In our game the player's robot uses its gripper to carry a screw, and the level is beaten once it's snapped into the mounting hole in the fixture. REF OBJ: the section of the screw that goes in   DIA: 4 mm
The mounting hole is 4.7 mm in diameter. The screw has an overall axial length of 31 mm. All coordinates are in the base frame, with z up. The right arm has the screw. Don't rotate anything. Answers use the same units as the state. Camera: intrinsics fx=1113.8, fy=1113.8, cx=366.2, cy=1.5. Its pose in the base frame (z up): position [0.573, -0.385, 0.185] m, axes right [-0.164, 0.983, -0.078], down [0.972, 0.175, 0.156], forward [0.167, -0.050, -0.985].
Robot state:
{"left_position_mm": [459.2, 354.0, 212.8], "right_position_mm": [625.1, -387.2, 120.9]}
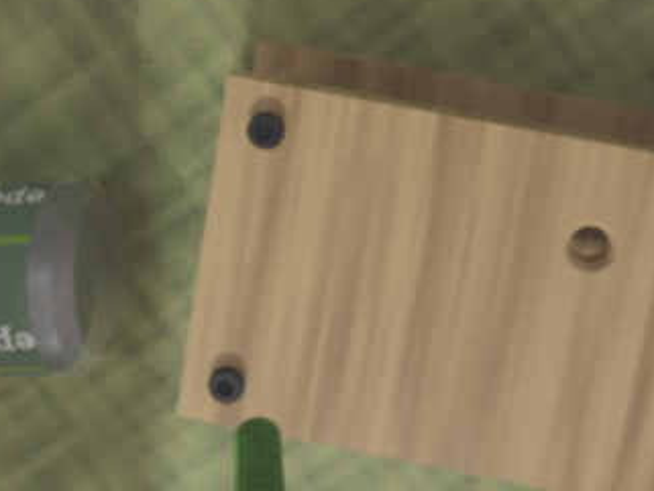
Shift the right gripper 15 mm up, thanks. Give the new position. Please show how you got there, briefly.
Now at [625.1, -387.2, 120.9]
Move by [0.0, 0.0, 15.0]
x: 625.1 + 0.0 = 625.1
y: -387.2 + 0.0 = -387.2
z: 120.9 + 15.0 = 135.9
Final answer: [625.1, -387.2, 135.9]
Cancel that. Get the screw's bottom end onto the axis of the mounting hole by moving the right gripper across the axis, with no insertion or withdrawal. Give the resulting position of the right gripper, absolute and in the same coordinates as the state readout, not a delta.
[617.1, -356.0, 120.9]
